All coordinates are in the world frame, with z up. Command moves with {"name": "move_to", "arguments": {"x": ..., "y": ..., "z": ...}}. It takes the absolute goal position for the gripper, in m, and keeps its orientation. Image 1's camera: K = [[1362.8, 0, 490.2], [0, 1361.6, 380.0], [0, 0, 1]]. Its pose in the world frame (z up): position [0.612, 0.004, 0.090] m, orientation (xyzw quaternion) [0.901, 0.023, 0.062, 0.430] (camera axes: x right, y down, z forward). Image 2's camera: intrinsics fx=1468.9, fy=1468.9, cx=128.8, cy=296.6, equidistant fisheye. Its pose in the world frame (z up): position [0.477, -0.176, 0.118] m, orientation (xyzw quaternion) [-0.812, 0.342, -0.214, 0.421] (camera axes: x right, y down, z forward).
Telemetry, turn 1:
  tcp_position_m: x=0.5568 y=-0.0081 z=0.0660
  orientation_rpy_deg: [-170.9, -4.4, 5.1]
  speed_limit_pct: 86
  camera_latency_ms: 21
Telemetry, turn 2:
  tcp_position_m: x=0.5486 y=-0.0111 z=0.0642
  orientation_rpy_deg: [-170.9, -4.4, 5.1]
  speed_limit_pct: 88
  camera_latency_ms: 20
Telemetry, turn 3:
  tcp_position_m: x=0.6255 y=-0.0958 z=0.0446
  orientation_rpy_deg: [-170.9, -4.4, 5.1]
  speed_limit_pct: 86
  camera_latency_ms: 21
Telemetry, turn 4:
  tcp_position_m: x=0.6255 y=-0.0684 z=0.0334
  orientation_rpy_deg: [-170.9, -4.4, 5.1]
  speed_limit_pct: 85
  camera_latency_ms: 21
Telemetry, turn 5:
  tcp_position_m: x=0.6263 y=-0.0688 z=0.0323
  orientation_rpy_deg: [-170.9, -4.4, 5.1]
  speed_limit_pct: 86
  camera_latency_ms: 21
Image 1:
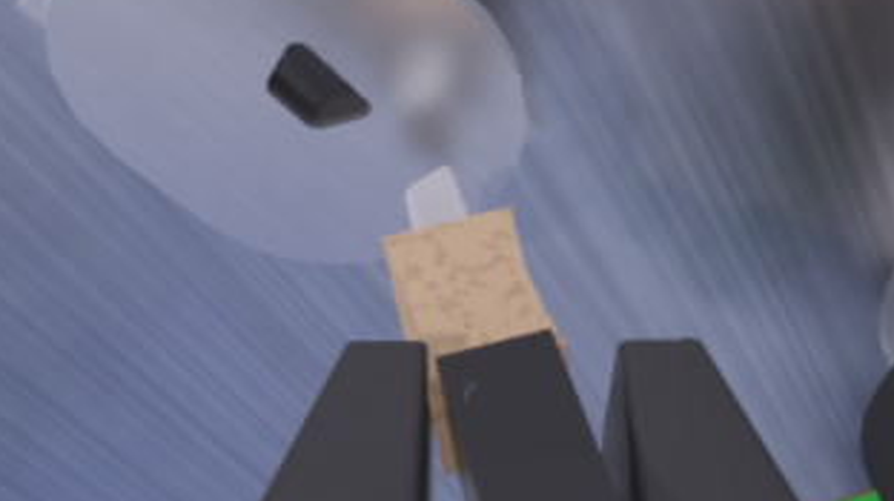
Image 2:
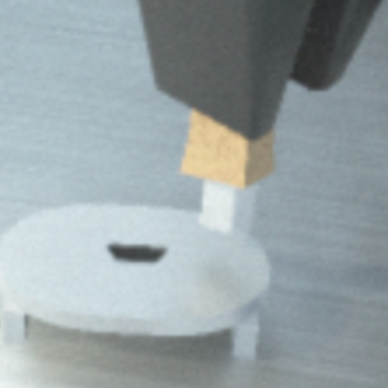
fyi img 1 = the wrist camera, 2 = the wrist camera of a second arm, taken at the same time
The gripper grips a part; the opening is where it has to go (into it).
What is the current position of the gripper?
x=0.6263 y=-0.0688 z=0.0323
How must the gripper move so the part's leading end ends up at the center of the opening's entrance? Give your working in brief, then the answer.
Now at x=0.6263 y=-0.0688 z=0.0323
Move by x=-0.0092 y=0.0076 z=-0.0043
x: 0.6263 - 0.0092 = 0.6171
y: -0.0688 + 0.0076 = -0.0612
z: 0.0323 - 0.0043 = 0.0280
So: {"name": "move_to", "arguments": {"x": 0.6171, "y": -0.0612, "z": 0.0280}}
